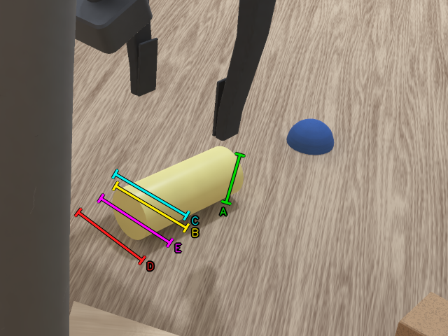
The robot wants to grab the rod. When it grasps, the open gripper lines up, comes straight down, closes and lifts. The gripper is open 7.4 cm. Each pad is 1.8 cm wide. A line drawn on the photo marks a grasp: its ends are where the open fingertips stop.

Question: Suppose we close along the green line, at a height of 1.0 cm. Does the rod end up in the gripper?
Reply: No.
